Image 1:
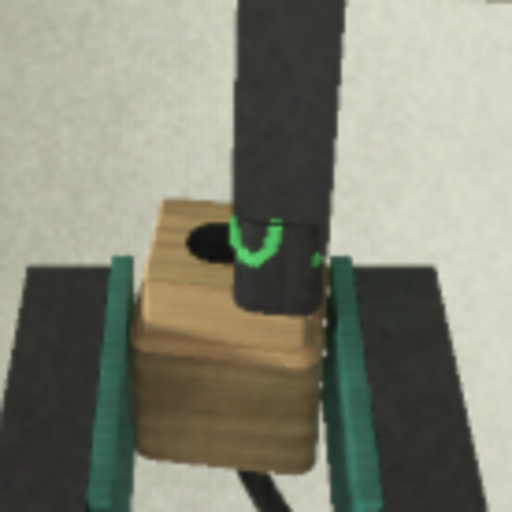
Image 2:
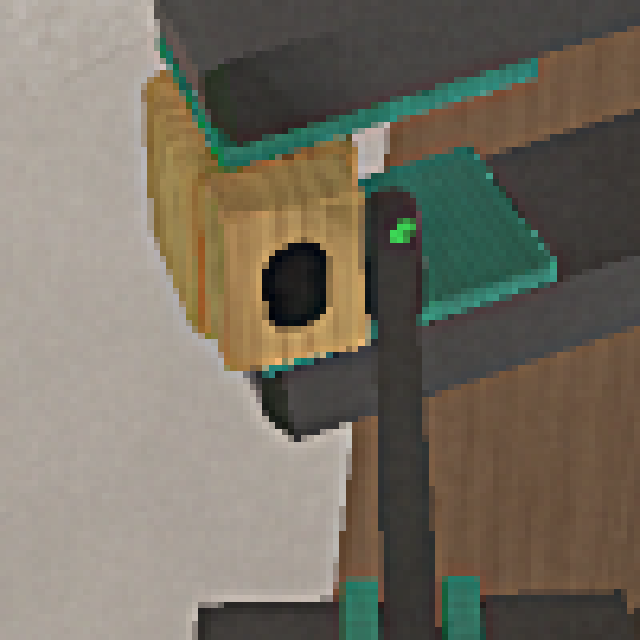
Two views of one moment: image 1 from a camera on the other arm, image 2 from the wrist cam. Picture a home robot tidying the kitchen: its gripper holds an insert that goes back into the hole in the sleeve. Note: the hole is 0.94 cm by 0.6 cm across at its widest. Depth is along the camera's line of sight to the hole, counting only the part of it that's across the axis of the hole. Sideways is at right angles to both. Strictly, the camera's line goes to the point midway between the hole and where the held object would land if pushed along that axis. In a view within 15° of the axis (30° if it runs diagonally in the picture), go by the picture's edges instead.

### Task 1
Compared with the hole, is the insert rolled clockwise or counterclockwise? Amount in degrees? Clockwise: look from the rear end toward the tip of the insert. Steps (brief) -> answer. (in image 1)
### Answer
Across its tip, its midline runs from (235, 299) to (319, 306)
Matched to the hole, that would run from (235, 298) to (319, 306)
So it's rolled about 1° counterclockwise
Answer: 1° counterclockwise

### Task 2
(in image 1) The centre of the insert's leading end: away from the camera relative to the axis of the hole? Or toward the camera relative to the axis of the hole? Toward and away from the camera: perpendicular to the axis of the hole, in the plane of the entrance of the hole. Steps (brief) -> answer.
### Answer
Image 1: tip at (276, 302), hole at (232, 243)
Image 2: tip at (391, 225), hole at (297, 286)
Let g be the gap along the axis, d the offset away from image 1's camera, and s the offset to the right in image 1
s ≈ 4.4 mm
In image 1 it looks -5.3 mm out along the axis: 0.74 g + 0.68 d - 0.02 s = -5.3
In image 2 it looks 9.5 mm across the axis (right is positive): -0.96 d + 0.26 s = 9.5
Solving: g = 1.0 mm, d = -8.7 mm
Answer: toward

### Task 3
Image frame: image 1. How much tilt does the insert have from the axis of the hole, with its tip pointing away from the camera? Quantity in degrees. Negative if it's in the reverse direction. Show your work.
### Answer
If it were straight, the insert would be seen about 45° from end-on
It's seen about 62° from end-on
Its rear end leans 62 - 45 = 17° away from the camera, so its tip points toward the camera
Answer: -17

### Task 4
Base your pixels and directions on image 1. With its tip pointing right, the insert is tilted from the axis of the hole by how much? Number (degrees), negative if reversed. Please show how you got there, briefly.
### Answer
Tip at (276, 302)
20 mm back along its center line: (286, 99)
If it were straight, that would be at (283, 131)
The difference has a component of 4.5 px right
At about 11.29 px/mm, that's 4.5 / 11.29 = 0.4 mm
Its rear end leans asin(0.4 / 20) = 1° that way, so its tip points left
Answer: -1

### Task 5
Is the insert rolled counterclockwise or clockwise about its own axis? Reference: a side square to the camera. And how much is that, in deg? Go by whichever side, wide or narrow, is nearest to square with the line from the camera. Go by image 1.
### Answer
1° clockwise

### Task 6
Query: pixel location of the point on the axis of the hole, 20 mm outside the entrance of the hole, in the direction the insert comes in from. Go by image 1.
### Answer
(234, 80)

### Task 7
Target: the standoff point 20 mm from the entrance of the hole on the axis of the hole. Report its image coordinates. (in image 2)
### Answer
(368, 431)

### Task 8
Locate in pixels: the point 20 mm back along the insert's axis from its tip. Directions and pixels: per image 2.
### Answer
(398, 374)

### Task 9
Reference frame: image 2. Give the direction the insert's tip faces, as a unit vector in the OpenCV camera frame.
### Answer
[-0.02, -0.48, 0.87]

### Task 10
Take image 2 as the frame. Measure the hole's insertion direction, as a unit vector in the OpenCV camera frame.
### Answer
[-0.31, -0.46, 0.83]

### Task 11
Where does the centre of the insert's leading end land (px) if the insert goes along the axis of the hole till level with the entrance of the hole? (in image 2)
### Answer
(388, 220)

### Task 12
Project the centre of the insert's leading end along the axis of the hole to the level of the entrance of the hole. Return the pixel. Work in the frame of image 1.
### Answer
(276, 309)

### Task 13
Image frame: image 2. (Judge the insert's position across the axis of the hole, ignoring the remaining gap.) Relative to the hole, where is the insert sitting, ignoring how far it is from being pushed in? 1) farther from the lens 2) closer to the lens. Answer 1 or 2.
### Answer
2
